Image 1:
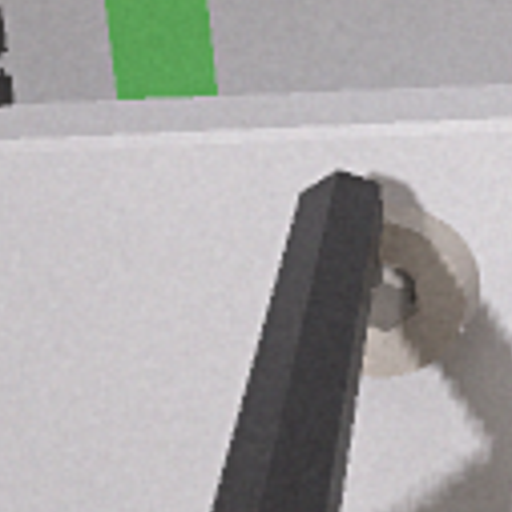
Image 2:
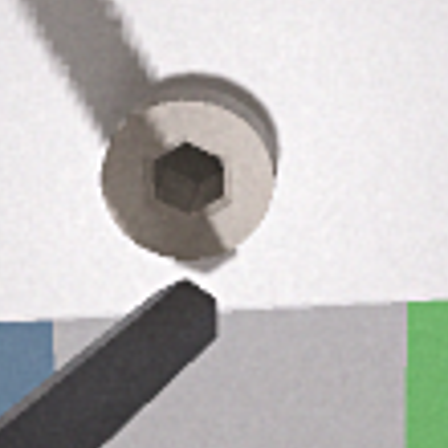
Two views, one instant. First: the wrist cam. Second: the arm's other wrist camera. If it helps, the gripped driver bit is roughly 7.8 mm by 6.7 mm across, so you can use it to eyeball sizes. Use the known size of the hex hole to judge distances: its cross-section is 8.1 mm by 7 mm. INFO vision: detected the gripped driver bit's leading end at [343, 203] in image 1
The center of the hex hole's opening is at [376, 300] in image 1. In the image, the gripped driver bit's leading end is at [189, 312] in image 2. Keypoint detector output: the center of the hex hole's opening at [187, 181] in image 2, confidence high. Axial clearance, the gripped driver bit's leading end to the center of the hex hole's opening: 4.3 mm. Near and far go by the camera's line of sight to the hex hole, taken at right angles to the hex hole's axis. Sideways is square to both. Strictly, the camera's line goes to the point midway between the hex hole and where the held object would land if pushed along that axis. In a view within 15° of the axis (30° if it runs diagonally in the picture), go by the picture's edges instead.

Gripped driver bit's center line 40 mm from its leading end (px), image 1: [294, 433]
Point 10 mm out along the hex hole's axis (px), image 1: [330, 346]
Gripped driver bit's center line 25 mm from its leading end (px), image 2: [57, 427]
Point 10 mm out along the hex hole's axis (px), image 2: [175, 222]
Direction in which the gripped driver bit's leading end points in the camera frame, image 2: [0.24, -0.17, 0.95]
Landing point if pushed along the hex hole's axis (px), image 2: [193, 292]
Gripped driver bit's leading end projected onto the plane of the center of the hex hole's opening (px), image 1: [363, 187]
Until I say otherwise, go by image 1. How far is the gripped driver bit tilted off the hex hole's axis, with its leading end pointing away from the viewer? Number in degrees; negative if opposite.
12
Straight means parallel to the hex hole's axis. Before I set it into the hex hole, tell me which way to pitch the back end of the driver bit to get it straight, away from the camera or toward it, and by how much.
Away from the camera by 12°
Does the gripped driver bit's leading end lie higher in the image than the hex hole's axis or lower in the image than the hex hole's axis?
Higher
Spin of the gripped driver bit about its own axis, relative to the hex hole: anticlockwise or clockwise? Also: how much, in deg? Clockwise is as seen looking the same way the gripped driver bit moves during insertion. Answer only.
Clockwise, 2 degrees
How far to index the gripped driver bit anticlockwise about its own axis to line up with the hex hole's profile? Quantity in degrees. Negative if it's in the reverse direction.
2
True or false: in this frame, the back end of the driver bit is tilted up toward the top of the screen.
False
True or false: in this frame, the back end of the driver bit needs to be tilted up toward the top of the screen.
True
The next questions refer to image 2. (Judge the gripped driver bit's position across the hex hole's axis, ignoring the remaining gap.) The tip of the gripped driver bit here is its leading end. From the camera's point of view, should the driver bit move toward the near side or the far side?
Toward the near side.
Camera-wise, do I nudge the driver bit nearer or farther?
nearer
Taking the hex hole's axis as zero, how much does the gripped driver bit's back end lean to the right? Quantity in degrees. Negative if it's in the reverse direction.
-20
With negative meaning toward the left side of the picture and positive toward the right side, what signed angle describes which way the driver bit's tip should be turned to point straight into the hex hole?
-20°
